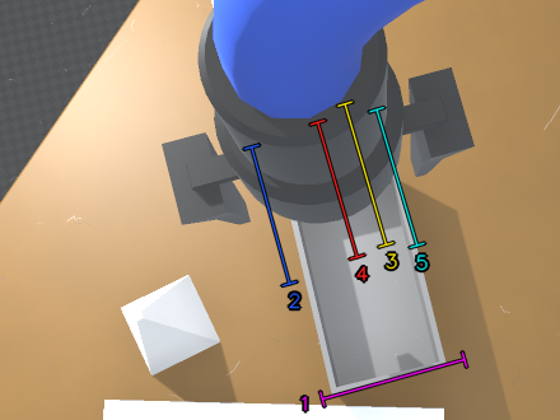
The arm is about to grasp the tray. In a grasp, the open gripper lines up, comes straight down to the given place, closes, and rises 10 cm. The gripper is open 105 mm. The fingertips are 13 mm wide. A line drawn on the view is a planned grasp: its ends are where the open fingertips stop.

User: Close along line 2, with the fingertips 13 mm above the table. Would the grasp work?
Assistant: No
